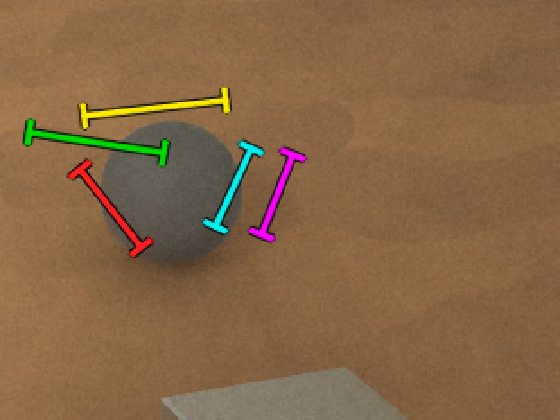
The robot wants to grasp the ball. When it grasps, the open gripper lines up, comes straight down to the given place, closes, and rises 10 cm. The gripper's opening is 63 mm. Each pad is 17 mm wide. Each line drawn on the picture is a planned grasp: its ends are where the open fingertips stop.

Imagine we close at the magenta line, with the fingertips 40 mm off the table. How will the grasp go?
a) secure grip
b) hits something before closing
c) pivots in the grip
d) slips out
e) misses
e
